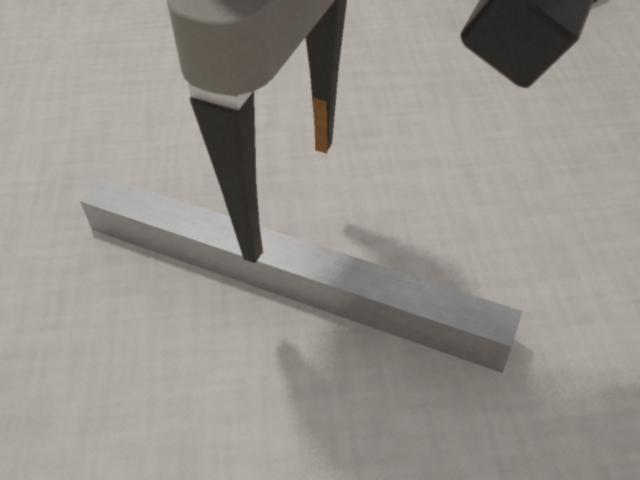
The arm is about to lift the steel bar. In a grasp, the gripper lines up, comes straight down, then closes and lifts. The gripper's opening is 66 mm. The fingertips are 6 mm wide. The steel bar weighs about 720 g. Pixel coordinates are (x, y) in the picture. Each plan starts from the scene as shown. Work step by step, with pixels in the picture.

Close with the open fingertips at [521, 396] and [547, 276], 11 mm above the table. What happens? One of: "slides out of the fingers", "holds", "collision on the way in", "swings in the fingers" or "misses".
Way in: clear.
Between the pads: nothing. They close 5 mm to the side of it.
Answer: misses

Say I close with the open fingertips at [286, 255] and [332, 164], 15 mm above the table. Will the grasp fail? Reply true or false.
Way in: a finger hits the steel bar at [290, 249].
Answer: true

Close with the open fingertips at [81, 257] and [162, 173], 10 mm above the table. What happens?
Way in: clear.
The fingers overlap it by 12 mm from their tips.
Width at the pads: 19 mm
Once gripped, the pads press on it about 5° from head-on.
Weight: about 720 g
Center of mass: [286, 266], 92 mm horizontally from the middle of where it's gripped
That's more twist than the pads can resist.
Answer: It swings in the fingers, since they grip too far from its center of mass.

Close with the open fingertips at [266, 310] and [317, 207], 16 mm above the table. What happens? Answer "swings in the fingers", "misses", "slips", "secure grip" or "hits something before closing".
Way in: clear.
The fingers overlap it by 6 mm from their tips.
Width at the pads: 19 mm
Once gripped, the pads press on it head-on.
Weight: about 720 g
Center of mass: [286, 266], 2 mm horizontally from the middle of where it's gripped
The pads can hold that.
Answer: secure grip

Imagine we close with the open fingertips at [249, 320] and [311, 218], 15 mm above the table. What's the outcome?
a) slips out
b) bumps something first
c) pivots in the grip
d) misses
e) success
Way in: clear.
The fingers overlap it by 7 mm from their tips.
Width at the pads: 19 mm
Once gripped, the pads press on it head-on.
Weight: about 720 g
Center of mass: [286, 266], 1 mm horizontally from the middle of where it's gripped
The pads can hold that.
Answer: e
